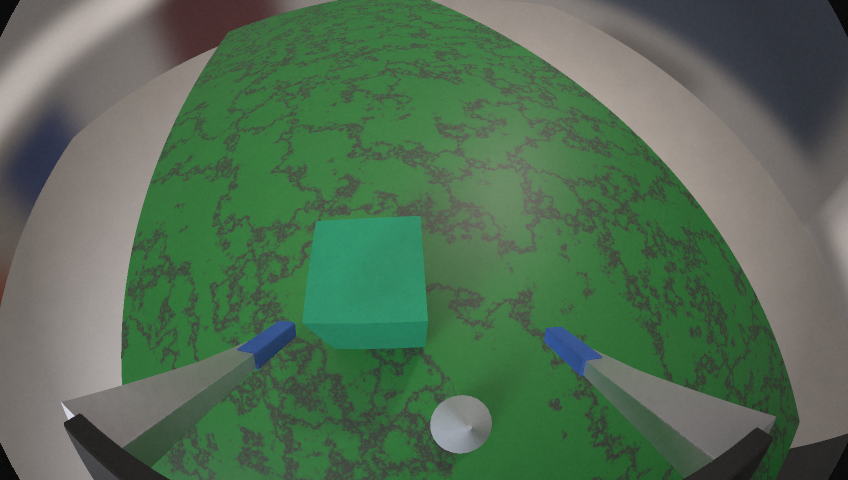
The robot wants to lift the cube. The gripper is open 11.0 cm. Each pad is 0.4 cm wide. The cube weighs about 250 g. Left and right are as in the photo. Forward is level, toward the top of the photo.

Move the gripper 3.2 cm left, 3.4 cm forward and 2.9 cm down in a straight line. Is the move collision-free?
Yes
